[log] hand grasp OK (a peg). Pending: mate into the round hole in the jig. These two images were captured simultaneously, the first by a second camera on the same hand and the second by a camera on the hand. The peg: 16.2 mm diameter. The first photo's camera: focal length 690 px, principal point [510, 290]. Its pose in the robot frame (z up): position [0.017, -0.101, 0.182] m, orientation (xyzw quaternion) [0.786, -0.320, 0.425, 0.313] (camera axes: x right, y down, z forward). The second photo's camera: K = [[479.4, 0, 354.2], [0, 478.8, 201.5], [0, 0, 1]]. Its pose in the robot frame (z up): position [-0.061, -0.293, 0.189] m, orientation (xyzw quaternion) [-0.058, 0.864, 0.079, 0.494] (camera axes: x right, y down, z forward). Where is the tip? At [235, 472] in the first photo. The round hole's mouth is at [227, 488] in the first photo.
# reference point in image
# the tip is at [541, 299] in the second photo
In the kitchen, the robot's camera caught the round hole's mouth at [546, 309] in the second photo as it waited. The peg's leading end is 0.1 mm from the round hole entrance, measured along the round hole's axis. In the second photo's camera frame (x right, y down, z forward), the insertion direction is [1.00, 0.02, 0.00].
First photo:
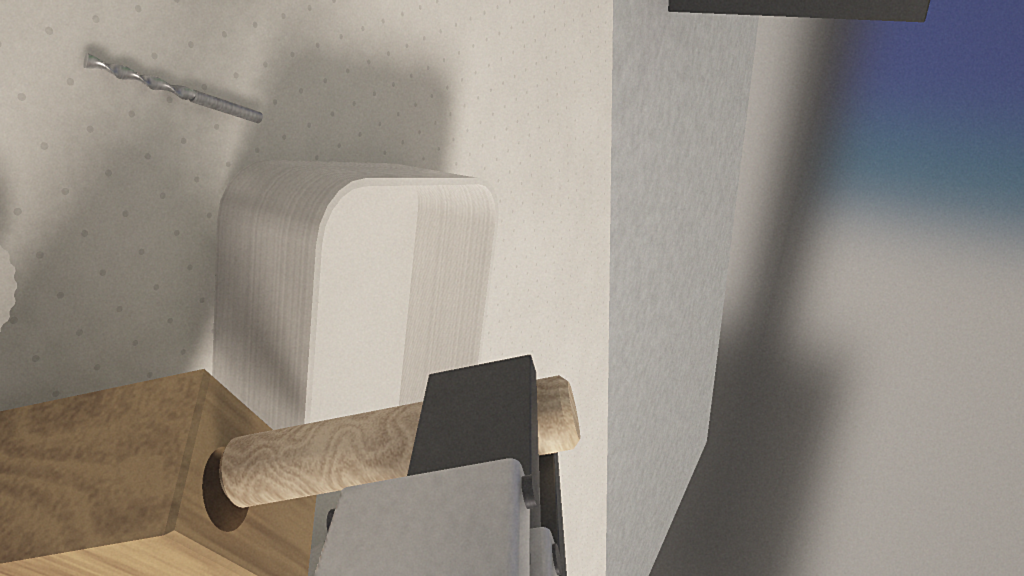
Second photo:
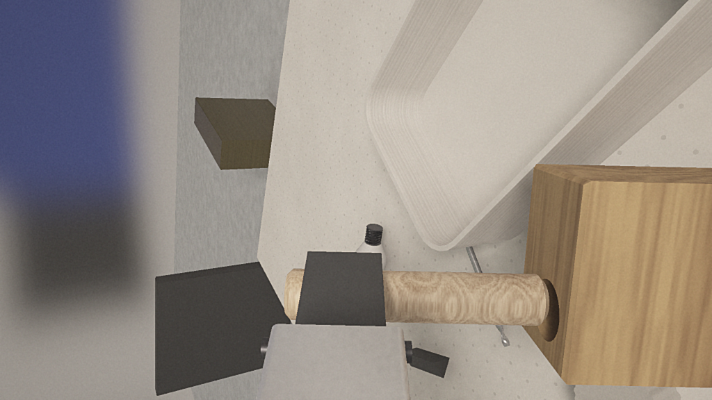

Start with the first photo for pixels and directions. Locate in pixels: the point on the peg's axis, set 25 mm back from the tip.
[334, 454]
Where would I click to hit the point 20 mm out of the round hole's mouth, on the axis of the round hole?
[309, 473]
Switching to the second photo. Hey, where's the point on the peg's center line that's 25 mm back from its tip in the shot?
[462, 297]
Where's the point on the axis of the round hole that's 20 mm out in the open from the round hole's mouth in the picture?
[481, 308]
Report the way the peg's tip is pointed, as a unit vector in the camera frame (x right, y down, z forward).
[1.00, 0.02, 0.00]
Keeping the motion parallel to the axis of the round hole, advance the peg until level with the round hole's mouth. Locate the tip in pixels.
[541, 299]
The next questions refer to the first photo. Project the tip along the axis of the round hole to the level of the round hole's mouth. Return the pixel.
[234, 472]
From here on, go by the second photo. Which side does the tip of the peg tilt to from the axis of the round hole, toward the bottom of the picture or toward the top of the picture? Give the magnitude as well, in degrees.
0 degrees
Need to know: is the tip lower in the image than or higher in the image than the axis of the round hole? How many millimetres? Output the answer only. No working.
3 mm higher
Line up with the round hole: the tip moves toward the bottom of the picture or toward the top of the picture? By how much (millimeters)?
3 mm down
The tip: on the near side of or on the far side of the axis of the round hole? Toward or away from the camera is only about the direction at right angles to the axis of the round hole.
Far side
